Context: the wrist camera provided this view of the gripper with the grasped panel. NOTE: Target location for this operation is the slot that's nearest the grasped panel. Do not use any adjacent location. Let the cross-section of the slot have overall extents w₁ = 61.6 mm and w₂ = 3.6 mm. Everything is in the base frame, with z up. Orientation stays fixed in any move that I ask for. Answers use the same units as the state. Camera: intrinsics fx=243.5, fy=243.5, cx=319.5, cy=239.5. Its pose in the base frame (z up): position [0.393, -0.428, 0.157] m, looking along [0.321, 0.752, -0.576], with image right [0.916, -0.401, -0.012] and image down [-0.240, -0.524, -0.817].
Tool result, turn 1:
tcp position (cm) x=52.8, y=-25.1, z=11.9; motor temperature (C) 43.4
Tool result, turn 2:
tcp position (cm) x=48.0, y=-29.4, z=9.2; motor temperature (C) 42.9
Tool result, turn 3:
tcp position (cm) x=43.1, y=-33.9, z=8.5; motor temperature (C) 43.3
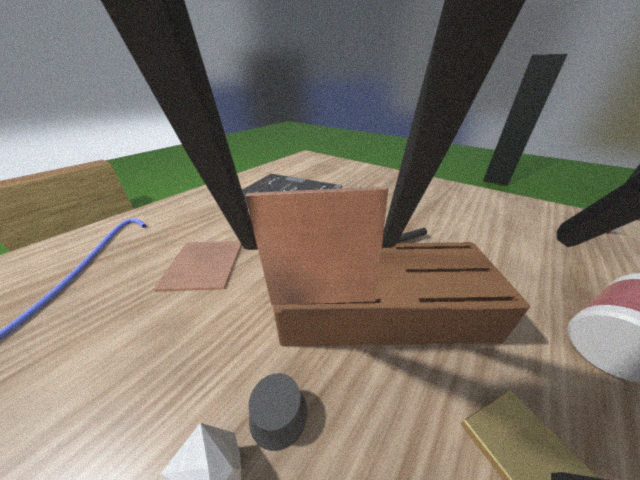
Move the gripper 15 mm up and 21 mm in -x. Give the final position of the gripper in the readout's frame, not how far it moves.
x=41.0, y=-33.9, z=10.0
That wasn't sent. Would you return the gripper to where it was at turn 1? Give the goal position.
x=52.8, y=-25.1, z=11.9
